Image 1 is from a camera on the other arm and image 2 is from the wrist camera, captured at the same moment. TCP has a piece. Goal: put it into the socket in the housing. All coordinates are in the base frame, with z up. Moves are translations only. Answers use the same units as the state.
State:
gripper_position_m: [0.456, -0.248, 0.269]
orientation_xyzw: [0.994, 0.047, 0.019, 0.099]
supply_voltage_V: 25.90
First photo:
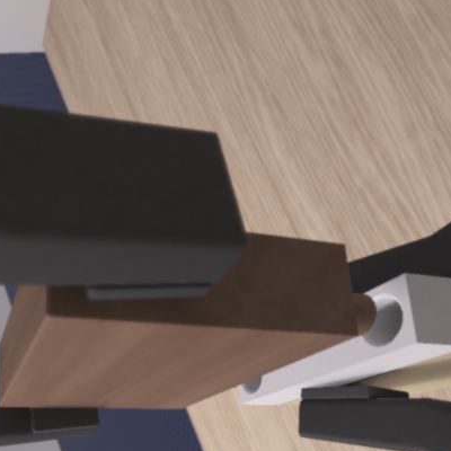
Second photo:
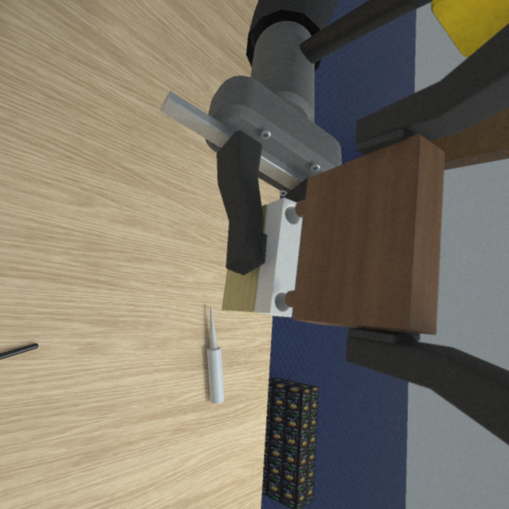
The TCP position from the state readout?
[0.456, -0.248, 0.269]
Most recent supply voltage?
25.90 V
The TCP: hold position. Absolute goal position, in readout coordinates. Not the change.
[0.456, -0.248, 0.269]
